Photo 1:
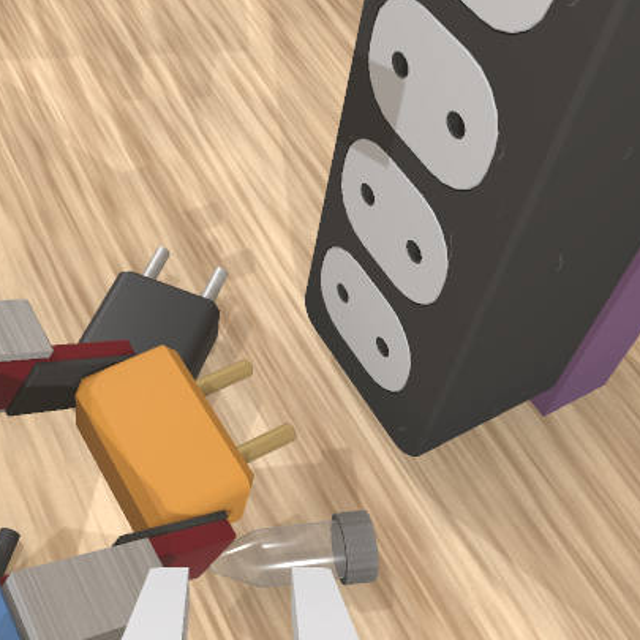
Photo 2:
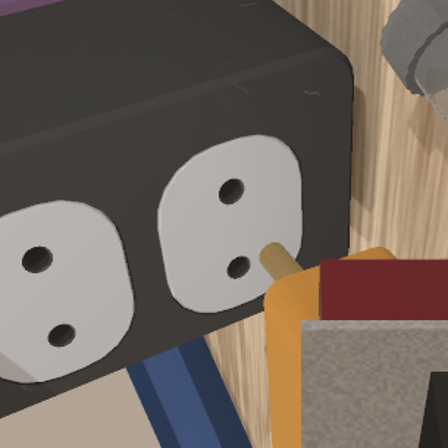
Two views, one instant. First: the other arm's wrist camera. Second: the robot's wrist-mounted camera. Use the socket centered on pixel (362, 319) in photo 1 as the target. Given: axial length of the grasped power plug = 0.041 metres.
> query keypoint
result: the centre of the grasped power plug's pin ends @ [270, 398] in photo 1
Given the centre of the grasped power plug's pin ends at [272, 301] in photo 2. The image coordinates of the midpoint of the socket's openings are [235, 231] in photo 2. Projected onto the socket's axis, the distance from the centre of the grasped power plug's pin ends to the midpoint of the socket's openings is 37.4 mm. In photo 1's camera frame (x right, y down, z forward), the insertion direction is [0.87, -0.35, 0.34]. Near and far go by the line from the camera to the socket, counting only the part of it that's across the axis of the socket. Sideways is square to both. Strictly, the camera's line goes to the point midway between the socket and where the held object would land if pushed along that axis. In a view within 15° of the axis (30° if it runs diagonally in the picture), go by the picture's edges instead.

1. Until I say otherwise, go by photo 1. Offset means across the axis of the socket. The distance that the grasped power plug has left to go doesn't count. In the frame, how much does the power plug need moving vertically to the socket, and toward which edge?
8.2 mm, toward the top edge
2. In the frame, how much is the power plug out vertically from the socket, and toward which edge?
8.2 mm, toward the bottom edge
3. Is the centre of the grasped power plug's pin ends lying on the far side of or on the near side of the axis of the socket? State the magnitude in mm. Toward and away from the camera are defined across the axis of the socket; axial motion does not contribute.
16.6 mm to the near side
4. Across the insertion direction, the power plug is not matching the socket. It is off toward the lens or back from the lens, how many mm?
Toward the lens, 16.6 mm.
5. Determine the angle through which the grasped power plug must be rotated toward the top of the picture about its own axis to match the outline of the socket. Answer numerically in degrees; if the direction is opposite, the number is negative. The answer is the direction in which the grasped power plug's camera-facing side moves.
1
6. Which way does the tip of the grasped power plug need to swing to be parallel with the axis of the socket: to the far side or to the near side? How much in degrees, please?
4 degrees to the near side
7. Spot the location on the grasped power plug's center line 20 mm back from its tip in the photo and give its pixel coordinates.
[195, 433]
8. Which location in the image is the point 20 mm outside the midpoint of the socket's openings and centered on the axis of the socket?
[296, 348]
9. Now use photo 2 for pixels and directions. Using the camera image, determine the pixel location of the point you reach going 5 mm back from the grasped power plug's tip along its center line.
[286, 318]
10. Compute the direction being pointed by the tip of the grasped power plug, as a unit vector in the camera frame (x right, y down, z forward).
[-0.46, -0.64, 0.61]
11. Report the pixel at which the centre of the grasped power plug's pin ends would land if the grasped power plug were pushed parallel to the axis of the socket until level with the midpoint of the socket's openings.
[175, 188]
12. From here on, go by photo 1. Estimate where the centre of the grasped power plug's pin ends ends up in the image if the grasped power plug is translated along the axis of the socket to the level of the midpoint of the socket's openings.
[402, 337]
